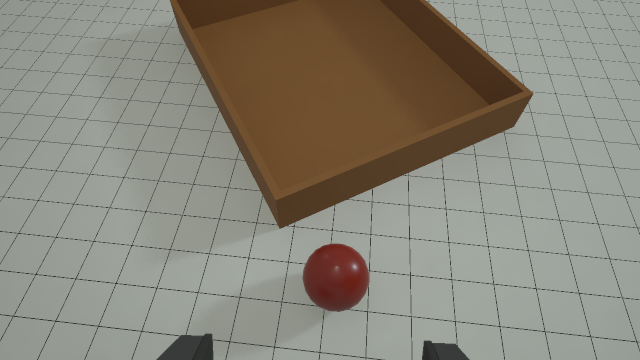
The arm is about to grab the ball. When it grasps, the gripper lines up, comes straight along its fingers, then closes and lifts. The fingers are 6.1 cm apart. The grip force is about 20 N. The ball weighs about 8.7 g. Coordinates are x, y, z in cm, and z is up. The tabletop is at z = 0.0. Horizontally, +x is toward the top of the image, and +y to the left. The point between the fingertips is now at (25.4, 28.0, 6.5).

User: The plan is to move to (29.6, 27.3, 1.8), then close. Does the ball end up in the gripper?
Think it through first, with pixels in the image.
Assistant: Open fingertips: (267, 273) and (402, 277)
Their height above the table: 1.8 cm
Way in: clear.
The fingers overlap it by 1.3 cm from their tips.
Width at the pads: 2.9 cm
Once gripped, the pads press on it about 10° from head-on.
Weight: about 8.7 g
Center of mass: (335, 276)
The pads can hold that.
Answer: Yes
